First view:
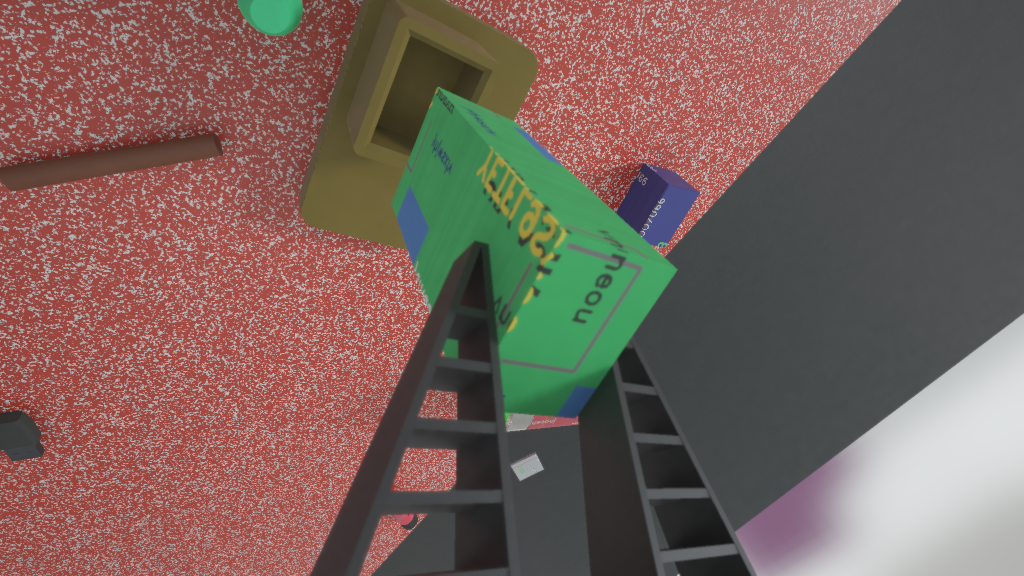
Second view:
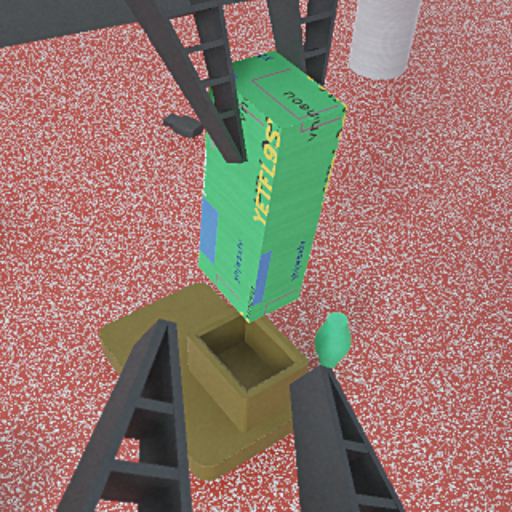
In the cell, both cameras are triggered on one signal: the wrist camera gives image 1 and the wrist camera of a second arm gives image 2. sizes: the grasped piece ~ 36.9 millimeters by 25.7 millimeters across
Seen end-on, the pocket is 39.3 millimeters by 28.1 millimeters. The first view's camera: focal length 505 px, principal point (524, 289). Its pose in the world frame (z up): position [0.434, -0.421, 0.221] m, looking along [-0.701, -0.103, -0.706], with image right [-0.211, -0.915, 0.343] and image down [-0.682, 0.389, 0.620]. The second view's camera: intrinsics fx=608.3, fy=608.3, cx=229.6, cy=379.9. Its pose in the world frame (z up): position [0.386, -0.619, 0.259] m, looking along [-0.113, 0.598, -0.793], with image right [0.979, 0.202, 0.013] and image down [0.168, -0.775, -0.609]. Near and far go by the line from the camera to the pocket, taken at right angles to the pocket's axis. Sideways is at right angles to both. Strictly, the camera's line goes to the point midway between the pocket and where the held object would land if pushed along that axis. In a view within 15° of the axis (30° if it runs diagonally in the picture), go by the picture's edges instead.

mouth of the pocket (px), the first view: (427, 109)
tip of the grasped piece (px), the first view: (453, 162)
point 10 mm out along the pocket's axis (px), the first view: (433, 120)
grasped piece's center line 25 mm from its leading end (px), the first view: (475, 197)
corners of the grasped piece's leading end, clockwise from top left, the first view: (437, 86), (515, 121), (466, 226), (391, 203)
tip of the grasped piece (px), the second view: (247, 282)
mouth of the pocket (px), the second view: (246, 346)
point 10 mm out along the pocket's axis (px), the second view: (247, 332)
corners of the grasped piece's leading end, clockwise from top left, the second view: (198, 266), (246, 245), (298, 298), (248, 323)
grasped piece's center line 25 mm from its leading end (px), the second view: (254, 237)
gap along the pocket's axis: 40.0 mm
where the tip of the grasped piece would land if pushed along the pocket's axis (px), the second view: (244, 344)
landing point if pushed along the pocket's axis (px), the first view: (426, 113)
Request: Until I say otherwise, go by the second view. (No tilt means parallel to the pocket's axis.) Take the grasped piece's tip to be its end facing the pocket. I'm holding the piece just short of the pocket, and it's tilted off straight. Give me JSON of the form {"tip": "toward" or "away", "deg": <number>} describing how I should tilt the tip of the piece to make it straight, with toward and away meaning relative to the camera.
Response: {"tip": "toward", "deg": 2.1}
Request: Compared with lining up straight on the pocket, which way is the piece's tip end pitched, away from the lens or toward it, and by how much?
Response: Away from the lens, 2.1°
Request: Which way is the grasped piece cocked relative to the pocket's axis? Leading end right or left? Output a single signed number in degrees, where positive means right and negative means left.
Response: -4.2
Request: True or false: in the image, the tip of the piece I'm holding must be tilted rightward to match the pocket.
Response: True
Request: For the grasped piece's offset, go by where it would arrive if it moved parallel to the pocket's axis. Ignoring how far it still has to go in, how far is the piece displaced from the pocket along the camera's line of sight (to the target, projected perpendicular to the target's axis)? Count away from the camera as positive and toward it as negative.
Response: +1.2 mm
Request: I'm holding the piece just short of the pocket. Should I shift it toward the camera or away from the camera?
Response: I should shift it toward the camera.
